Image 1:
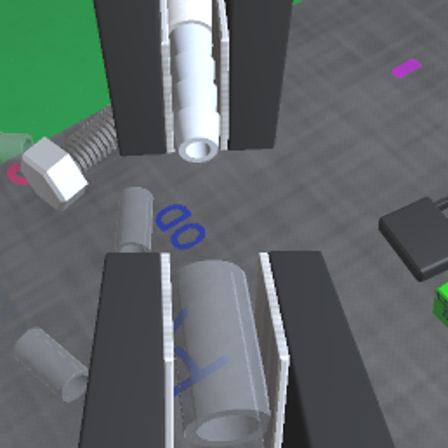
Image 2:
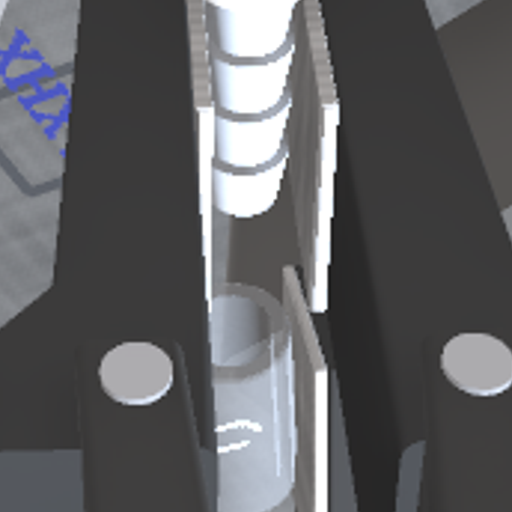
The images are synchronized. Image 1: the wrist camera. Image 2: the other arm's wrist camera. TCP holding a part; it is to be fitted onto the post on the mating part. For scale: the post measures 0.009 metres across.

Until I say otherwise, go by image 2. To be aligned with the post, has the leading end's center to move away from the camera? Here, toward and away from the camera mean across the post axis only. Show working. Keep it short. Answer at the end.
Image 2: leading end at (230, 330), post at (241, 188)
Image 1: leading end at (205, 281), post at (198, 150)
Let g be the gap along the axis, d the offset away from image 2's camera, and s the offset to the right in image 2
s ≈ -0.6 mm
In image 2 it looks 15.3 mm out along the axis: 0.67 g - 0.74 d = 15.3
In image 1 it looks 21.6 mm out along the axis: 0.77 g + 0.64 d - 0.04 s = 21.6
Solving: g = 25.8 mm, d = 2.7 mm
Final answer: No
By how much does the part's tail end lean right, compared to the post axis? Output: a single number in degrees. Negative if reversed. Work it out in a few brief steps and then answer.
Leading end at (230, 330)
20 mm back along its center line: (238, 437)
If it were straight, that would be at (226, 438)
The difference has a component of 12.2 px right
At about 8.57 px/mm, that's 12.2 / 8.57 = 1.4 mm
Its tail end leans asin(1.4 / 20) = 4° that way, so its leading end points left
Final answer: 4
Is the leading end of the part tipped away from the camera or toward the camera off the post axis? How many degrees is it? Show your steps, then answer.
Leading end at (230, 330)
20 mm back along its center line: (238, 437)
If it were straight, that would be at (226, 438)
The difference has a component of 1.6 px away from the camera
At about 7.57 px/mm, that's 1.6 / 7.57 = 0.2 mm
Its tail end leans asin(0.2 / 20) = 1° that way, so its leading end points toward the camera
Final answer: Toward, 1 degree
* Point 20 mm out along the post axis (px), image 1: (205, 242)
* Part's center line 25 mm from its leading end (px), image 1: (227, 424)
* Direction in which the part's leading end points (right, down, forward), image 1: [-0.11, -0.79, 0.60]
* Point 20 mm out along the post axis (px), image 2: (236, 317)
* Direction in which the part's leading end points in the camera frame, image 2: [-0.08, -0.80, -0.59]
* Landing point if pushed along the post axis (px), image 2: (235, 167)
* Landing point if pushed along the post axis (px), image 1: (196, 159)
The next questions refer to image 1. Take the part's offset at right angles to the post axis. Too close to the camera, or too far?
Too far.
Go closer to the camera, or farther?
Closer.
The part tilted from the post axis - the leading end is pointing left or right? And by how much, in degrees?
Left, 4 degrees
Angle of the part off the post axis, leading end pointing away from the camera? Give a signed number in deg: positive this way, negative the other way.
0
